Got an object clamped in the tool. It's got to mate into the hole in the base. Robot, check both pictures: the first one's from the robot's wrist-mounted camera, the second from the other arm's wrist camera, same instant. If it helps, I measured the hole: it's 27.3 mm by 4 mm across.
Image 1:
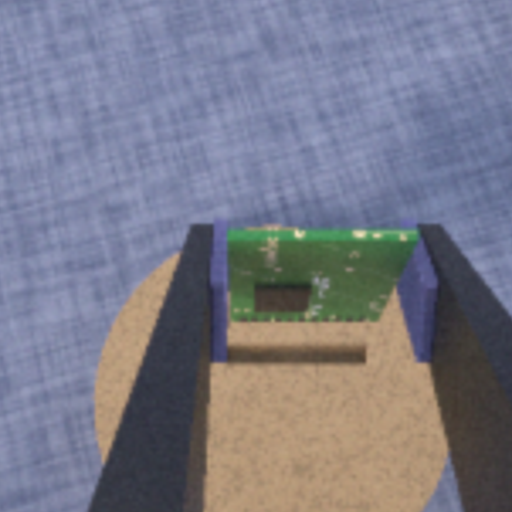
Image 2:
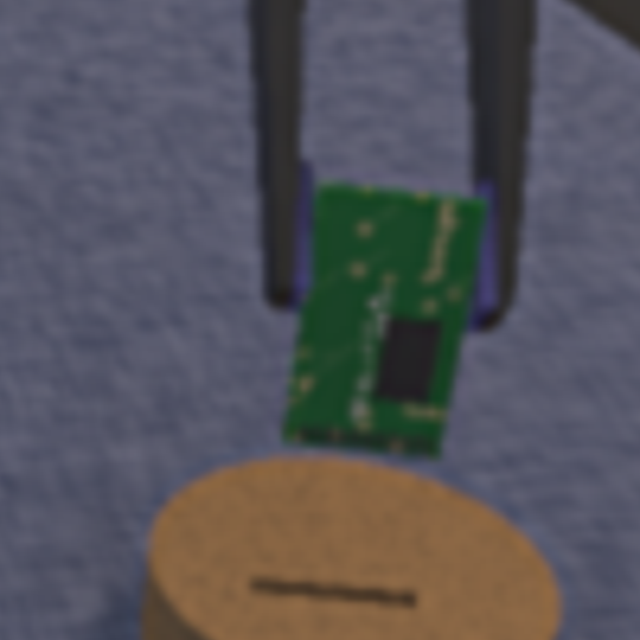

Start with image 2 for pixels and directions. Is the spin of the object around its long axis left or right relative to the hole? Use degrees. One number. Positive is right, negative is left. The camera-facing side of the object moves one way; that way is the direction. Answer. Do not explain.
0
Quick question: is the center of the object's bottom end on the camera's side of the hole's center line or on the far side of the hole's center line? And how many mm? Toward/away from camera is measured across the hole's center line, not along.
Camera's side, 0.5 mm
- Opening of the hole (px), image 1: [296, 354]
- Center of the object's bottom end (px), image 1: [304, 317]
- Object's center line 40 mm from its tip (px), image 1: [320, 243]
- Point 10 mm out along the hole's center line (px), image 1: [299, 343]
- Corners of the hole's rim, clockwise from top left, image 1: [227, 344], [366, 344], [366, 364], [227, 364]
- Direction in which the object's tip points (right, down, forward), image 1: [0.00, 0.36, 0.93]
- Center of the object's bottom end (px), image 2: [360, 450]
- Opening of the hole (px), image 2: [333, 592]
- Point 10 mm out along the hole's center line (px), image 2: [343, 540]
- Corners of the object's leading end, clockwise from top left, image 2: [280, 439], [438, 455], [439, 460], [281, 445]
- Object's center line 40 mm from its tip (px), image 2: [400, 213]
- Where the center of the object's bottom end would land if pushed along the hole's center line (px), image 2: [333, 594]
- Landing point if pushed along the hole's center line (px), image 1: [297, 352]
